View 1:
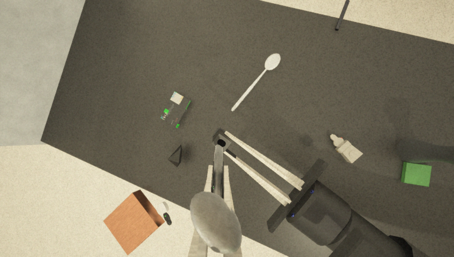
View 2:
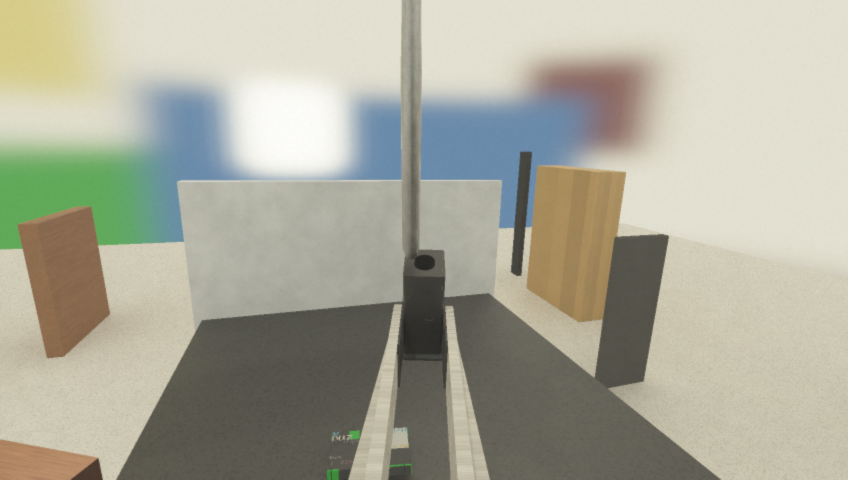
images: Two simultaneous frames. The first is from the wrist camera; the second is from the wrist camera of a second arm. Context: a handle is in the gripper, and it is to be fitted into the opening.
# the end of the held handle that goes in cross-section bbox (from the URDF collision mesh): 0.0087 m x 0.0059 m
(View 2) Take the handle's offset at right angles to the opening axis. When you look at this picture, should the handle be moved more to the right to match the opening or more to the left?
right
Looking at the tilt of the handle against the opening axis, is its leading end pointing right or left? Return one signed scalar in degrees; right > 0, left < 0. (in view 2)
0
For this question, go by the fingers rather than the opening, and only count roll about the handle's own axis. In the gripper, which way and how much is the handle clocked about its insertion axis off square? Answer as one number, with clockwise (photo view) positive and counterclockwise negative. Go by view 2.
31°
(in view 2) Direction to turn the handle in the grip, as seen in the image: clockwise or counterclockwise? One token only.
counterclockwise
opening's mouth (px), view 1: [221, 143]
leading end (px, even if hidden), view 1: [218, 147]
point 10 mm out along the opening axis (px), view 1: [221, 145]
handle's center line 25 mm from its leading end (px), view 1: [218, 152]
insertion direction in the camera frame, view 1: [-0.03, -0.15, 0.99]
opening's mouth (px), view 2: [424, 262]
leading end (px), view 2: [410, 255]
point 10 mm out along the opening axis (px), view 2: [425, 237]
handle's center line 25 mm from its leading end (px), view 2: [411, 189]
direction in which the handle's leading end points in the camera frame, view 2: [-0.02, 0.86, 0.50]
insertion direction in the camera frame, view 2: [-0.02, 0.86, 0.50]
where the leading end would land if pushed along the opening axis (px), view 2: [410, 262]
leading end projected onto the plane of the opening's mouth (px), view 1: [218, 146]
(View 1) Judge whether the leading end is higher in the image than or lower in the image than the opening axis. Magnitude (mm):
4 mm lower
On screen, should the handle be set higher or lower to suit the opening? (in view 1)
higher
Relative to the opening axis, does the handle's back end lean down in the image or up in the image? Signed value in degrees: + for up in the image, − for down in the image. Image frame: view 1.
0
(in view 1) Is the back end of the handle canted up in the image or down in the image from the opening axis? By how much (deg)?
0°
